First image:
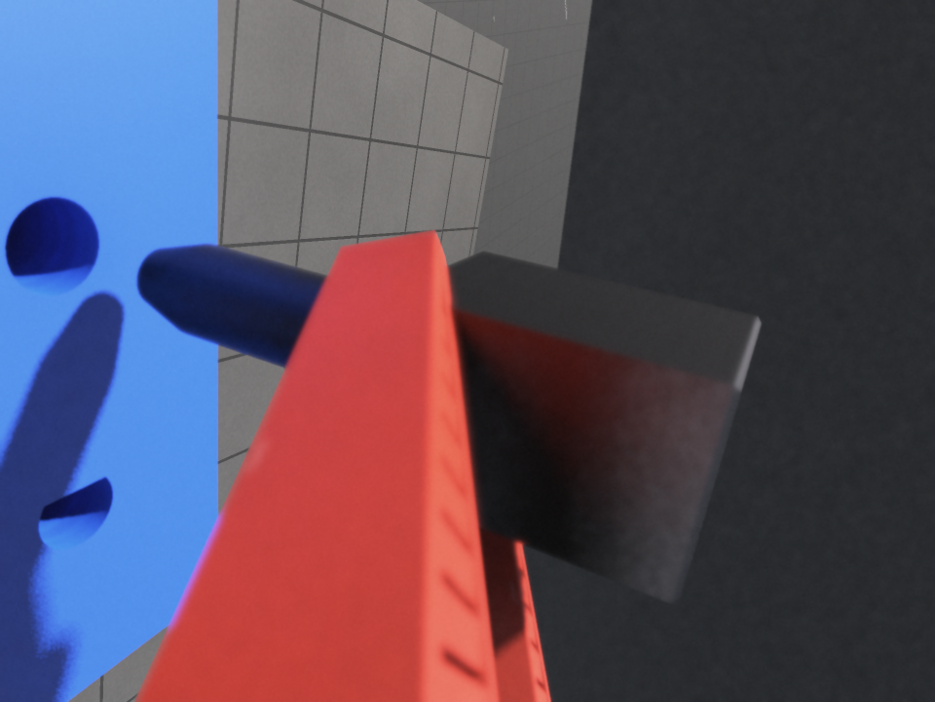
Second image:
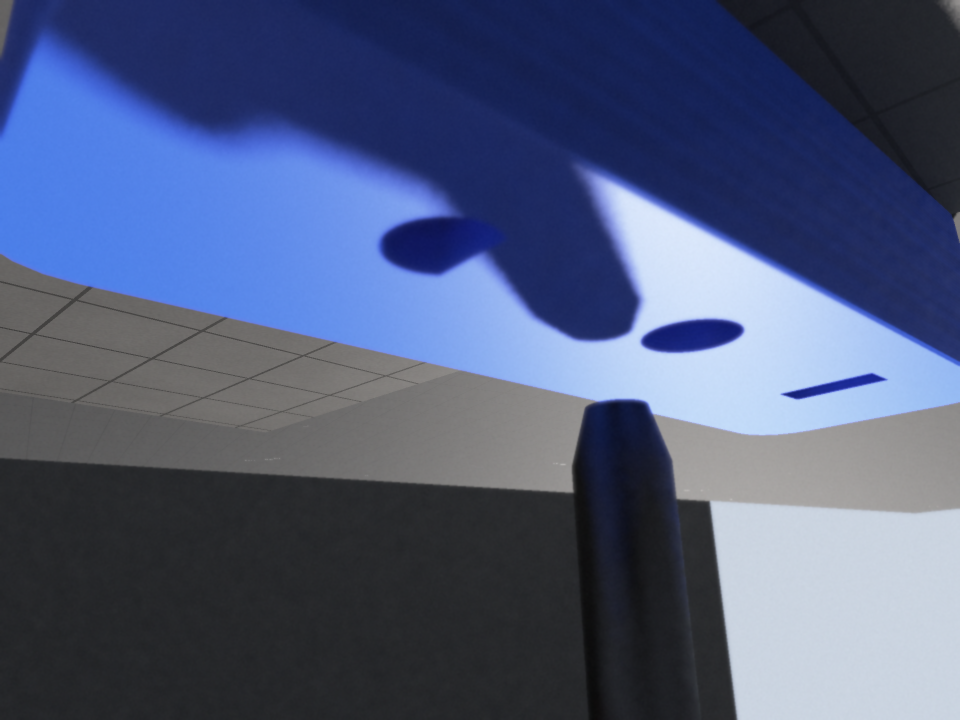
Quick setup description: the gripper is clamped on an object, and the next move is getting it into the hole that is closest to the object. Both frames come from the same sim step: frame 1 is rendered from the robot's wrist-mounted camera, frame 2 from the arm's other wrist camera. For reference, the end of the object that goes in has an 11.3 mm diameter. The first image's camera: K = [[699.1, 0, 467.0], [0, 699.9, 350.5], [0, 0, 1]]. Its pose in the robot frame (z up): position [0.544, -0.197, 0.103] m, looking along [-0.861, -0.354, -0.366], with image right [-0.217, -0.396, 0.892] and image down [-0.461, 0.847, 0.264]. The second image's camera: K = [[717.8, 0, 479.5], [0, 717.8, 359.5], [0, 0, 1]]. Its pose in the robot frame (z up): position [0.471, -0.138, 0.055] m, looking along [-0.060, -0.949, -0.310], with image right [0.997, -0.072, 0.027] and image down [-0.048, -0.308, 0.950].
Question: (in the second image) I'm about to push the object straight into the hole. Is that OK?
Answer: Not yet. Move the object 9.2 mm to the right and 1.9 mm toward the viewer. Then guide it straight in.

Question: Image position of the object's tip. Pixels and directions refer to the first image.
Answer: [161, 277]

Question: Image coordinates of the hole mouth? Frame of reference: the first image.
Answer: [55, 247]

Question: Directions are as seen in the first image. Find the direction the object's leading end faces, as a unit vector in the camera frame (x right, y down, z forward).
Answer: [-0.89, -0.26, 0.37]

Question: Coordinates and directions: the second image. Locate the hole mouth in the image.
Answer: [691, 336]

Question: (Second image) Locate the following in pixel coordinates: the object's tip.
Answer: [616, 406]

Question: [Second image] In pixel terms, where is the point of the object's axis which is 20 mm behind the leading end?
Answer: [632, 586]

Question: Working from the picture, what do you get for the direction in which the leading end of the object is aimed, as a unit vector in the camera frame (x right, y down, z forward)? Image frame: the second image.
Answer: [-0.03, -0.95, 0.31]

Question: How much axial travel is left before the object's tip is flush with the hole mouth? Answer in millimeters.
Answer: 6.9 mm

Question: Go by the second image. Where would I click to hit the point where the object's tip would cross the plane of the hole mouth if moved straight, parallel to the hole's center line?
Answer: [611, 350]

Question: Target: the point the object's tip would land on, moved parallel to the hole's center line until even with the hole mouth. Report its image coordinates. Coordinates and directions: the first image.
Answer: [121, 264]
